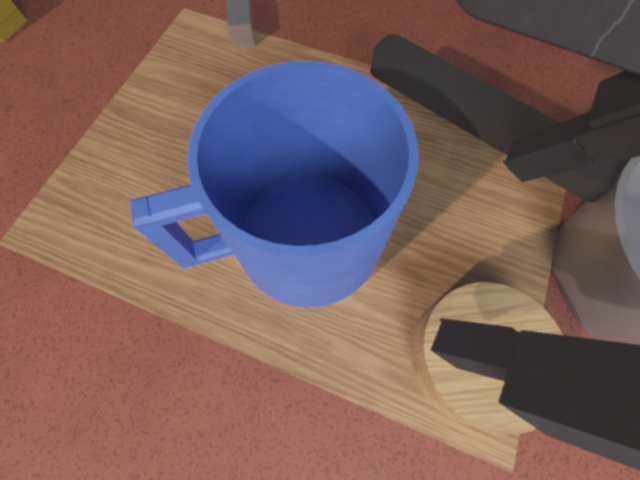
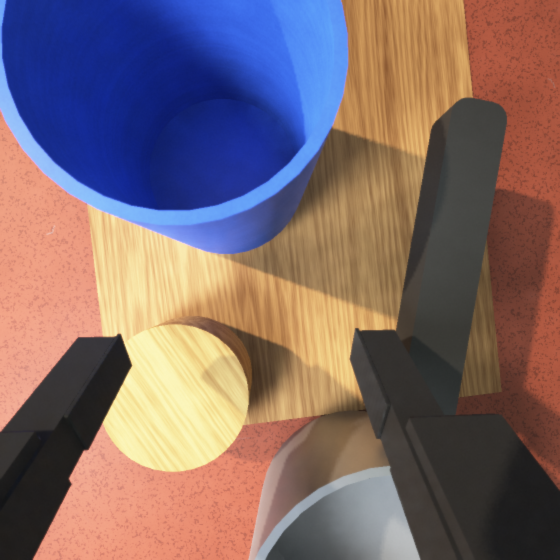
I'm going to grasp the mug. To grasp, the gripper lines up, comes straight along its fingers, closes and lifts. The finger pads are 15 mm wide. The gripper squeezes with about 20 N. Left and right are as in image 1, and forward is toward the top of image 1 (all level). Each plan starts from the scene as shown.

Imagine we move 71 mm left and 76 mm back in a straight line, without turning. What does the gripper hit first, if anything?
Nothing

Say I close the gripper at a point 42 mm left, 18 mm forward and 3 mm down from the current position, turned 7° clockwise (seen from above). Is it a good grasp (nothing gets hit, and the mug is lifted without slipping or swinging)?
No

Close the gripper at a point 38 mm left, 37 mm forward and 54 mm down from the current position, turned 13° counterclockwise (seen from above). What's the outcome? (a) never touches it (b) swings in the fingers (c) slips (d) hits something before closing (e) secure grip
d

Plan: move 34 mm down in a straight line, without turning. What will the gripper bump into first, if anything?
The cylinder

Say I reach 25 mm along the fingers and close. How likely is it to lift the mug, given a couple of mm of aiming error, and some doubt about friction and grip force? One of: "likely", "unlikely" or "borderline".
unlikely

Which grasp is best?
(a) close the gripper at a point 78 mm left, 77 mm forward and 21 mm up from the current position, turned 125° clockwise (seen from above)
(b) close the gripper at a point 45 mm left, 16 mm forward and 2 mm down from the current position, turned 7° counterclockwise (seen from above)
(a)

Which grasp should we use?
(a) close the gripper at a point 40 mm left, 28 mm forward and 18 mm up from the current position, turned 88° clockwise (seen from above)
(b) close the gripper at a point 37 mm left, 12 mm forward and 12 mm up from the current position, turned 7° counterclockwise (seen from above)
(a)

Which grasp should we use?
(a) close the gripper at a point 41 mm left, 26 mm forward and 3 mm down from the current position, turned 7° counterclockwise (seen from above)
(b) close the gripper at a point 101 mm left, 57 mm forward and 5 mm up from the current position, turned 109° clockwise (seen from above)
(b)

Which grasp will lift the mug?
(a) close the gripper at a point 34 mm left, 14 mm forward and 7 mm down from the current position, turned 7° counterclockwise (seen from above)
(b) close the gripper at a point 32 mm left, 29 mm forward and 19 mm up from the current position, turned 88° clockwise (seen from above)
(b)
